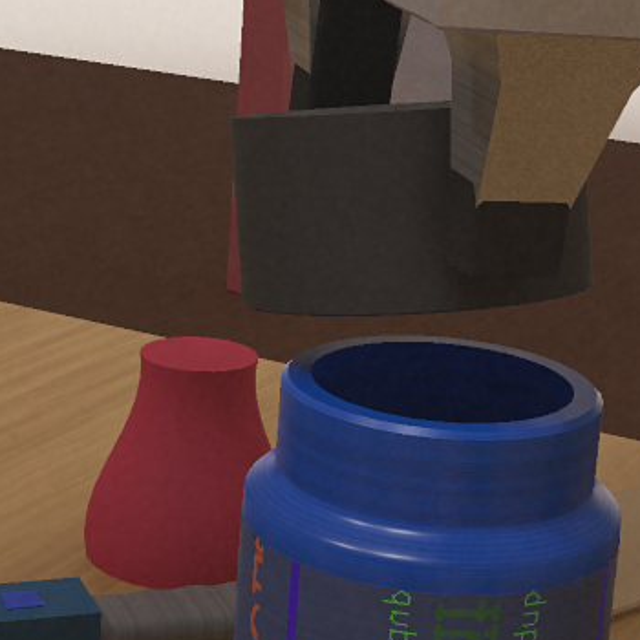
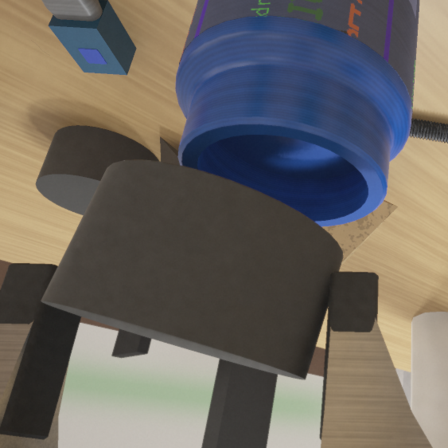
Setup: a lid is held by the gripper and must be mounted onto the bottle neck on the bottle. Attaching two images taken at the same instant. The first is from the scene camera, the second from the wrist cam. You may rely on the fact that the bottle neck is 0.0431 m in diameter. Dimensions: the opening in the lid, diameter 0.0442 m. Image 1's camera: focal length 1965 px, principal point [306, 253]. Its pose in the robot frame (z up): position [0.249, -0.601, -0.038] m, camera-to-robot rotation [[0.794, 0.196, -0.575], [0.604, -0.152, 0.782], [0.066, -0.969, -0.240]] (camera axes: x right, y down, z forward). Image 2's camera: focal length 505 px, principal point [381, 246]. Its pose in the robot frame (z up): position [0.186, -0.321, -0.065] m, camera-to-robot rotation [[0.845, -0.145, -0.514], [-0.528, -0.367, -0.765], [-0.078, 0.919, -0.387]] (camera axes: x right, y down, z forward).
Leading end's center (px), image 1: [416, 292]
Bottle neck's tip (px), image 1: [441, 379]
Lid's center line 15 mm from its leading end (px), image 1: [410, 183]
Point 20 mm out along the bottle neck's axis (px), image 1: [454, 234]
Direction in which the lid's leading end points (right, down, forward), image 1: [0.06, 0.99, 0.09]
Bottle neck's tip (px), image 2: [284, 184]
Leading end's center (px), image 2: [230, 222]
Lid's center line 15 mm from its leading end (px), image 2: [203, 291]
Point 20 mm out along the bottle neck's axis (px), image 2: [269, 274]
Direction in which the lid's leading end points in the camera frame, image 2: [0.26, -0.91, 0.31]
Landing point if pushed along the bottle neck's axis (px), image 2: [239, 181]
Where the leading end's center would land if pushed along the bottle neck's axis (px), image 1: [411, 358]
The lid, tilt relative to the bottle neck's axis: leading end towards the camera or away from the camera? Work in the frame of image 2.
Towards
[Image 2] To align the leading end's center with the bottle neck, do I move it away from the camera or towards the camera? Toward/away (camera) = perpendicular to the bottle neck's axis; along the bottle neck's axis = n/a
Towards
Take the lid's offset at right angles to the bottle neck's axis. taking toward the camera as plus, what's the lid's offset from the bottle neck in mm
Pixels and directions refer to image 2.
-3.1 mm
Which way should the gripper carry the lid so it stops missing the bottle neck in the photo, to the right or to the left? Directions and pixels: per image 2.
It should carry it to the right.
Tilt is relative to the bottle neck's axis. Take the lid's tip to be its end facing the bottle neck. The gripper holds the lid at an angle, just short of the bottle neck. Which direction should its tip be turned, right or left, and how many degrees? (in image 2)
Left, 9.0 degrees
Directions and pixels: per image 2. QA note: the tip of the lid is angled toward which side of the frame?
Right
